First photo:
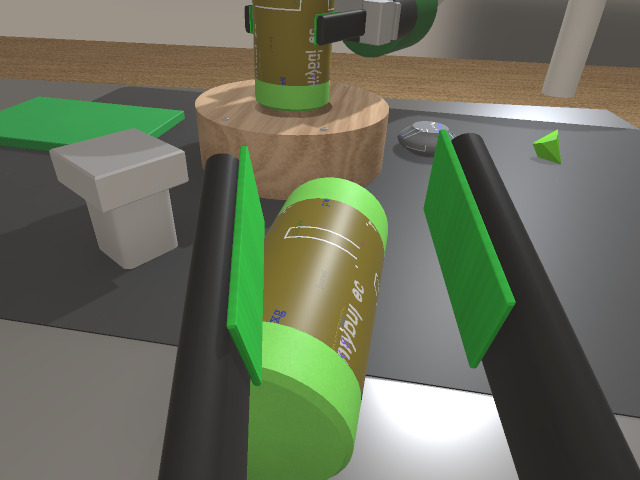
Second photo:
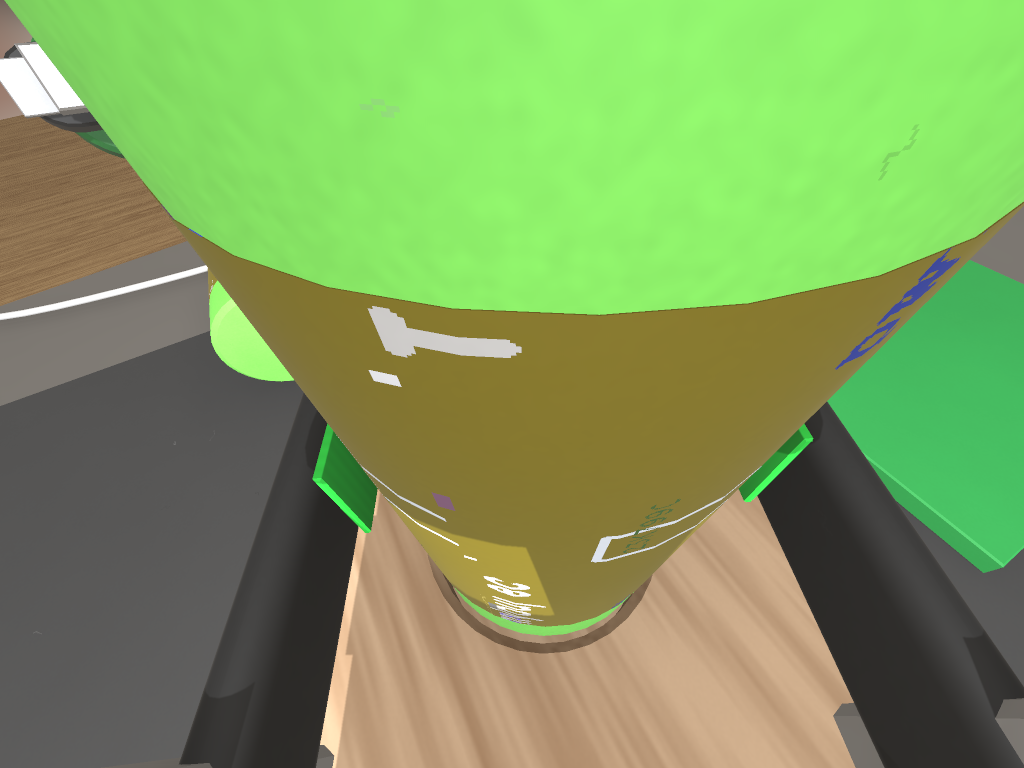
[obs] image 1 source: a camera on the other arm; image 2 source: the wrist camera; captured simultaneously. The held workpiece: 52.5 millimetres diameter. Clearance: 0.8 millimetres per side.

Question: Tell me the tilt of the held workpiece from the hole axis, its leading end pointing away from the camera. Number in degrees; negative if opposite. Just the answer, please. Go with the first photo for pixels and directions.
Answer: -0.9
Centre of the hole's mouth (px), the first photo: (292, 105)
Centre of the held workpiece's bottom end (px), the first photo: (292, 101)
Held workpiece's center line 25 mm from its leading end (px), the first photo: (292, 64)
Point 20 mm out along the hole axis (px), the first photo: (292, 76)
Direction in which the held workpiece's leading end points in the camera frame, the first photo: [-0.04, 0.85, 0.53]
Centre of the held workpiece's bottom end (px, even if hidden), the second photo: (540, 513)
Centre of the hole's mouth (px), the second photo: (539, 516)
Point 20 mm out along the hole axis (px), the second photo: (540, 483)
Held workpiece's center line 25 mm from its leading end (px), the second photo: (542, 469)
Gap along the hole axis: 2.6 mm
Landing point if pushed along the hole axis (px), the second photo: (540, 516)
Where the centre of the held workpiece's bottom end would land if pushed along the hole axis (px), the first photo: (292, 105)
